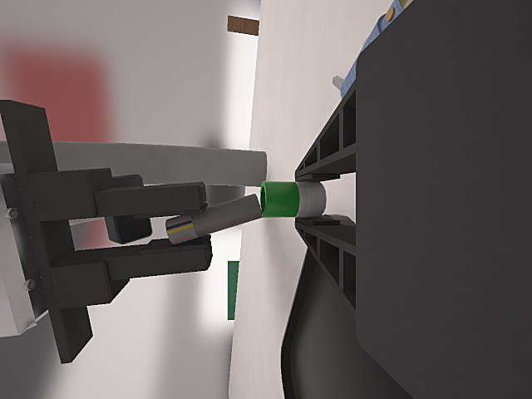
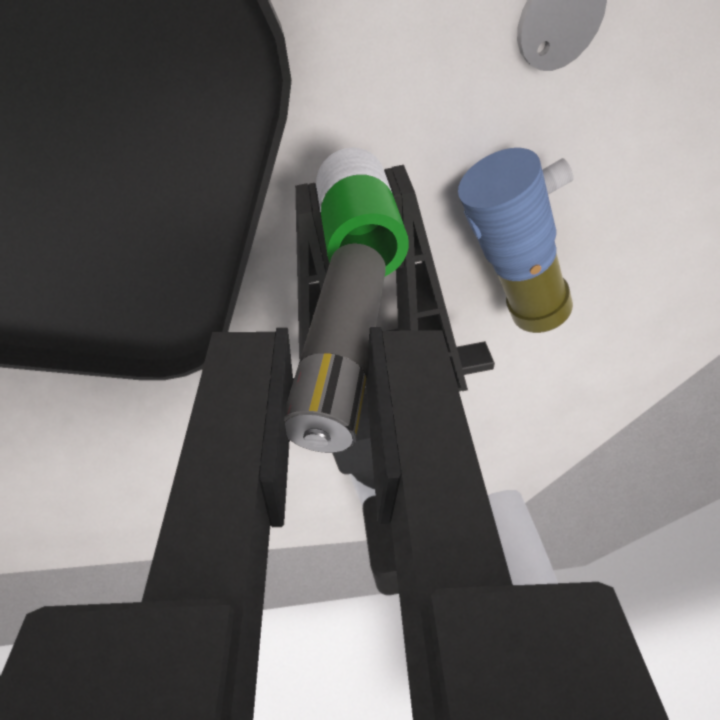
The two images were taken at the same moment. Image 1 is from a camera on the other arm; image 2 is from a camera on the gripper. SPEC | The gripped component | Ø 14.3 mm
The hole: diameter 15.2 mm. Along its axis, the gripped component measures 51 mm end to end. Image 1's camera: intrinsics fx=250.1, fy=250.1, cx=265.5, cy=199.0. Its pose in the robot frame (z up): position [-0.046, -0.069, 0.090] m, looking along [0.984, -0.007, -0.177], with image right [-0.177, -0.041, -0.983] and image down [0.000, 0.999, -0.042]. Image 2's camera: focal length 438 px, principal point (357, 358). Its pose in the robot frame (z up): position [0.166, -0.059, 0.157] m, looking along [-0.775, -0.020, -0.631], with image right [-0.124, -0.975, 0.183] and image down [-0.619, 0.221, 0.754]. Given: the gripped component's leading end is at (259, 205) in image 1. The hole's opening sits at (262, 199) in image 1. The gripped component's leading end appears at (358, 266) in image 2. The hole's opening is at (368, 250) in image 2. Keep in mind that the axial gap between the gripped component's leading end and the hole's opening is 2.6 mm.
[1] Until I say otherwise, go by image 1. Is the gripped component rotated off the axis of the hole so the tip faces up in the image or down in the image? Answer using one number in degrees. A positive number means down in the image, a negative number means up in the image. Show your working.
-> Tip at (259, 205)
50 mm back along its center line: (170, 232)
If it were straight, that would be at (164, 205)
The difference has a component of 26.7 px down in the image
At about 1.88 px/mm, that's 26.7 / 1.88 = 14.2 mm
Its rear end leans asin(14.2 / 50) = 16° that way, so its tip points up in the image
So: -16
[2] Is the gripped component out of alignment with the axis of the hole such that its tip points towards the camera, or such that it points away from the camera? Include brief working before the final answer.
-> If it were straight, the gripped component would be seen about 81° from end-on
It's seen about 85° from end-on
Its rear end leans 85 - 81 = 4° away from the camera, so its tip points towards the camera
So: towards
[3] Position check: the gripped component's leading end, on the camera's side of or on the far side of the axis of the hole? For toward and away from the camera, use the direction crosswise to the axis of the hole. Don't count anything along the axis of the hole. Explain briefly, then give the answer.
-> Image 1: tip at (259, 205), hole at (262, 199)
Image 2: tip at (358, 266), hole at (368, 250)
Let g be the gap along the axis, d the offset away from image 1's camera, and s the offset downward in image 1
s ≈ 3.4 mm
In image 1 it looks 2.2 mm out along the axis: 0.99 g + 0.17 d = 2.2
In image 2 it looks 3.2 mm out along the axis: 0.62 g - 0.79 d - 0.07 s = 3.2
Solving: g = 2.6 mm, d = -2.3 mm
So: camera's side
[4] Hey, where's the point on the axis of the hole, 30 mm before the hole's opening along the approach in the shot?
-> (209, 199)
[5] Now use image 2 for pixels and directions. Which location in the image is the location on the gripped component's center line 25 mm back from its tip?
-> (341, 336)
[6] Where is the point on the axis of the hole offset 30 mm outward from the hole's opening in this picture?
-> (390, 336)
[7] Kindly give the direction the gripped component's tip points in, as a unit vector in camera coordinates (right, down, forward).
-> [0.15, -0.75, 0.64]
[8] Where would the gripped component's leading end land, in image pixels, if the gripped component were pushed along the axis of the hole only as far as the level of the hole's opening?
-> (356, 260)
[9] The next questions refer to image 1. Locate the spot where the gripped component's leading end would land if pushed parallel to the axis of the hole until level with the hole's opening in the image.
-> (263, 205)
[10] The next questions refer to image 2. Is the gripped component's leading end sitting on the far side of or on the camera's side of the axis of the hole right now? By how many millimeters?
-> 2.2 mm to the far side
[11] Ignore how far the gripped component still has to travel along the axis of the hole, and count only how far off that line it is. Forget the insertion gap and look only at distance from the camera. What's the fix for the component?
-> Move it toward the camera.
